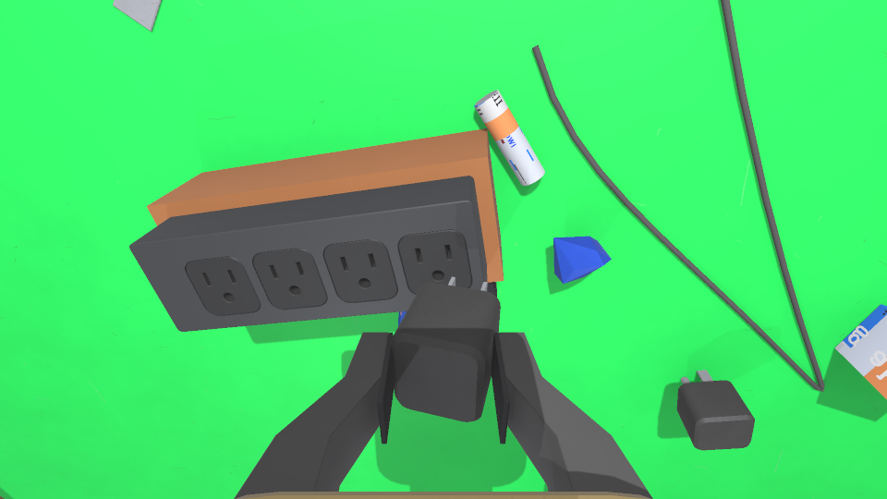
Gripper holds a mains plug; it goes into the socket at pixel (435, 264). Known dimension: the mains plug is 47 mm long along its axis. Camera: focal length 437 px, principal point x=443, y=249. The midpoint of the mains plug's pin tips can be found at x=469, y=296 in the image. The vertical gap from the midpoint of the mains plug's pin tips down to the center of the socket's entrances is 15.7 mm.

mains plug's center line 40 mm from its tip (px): x=441, y=367
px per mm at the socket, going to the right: 2.3
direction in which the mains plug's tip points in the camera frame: [0.27, -0.49, 0.83]
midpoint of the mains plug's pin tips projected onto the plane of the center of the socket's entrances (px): x=470, y=274

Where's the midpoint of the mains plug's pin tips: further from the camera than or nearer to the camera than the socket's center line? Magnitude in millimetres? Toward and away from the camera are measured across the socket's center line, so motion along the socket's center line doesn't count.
further, 3 mm

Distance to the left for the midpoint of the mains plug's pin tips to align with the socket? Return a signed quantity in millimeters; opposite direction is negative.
15

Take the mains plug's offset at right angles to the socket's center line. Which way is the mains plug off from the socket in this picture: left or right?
right

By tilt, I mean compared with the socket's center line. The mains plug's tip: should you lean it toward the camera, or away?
away

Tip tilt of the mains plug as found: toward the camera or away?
As found, the tip is tilted 2° toward the camera.

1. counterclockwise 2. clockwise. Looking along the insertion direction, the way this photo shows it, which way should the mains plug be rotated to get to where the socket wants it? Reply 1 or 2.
1

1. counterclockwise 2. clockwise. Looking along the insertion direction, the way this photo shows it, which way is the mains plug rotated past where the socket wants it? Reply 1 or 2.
2

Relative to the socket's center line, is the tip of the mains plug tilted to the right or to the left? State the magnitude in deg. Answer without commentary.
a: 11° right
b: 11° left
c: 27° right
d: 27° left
a

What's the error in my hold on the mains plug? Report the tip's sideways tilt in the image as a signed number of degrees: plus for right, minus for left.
11°
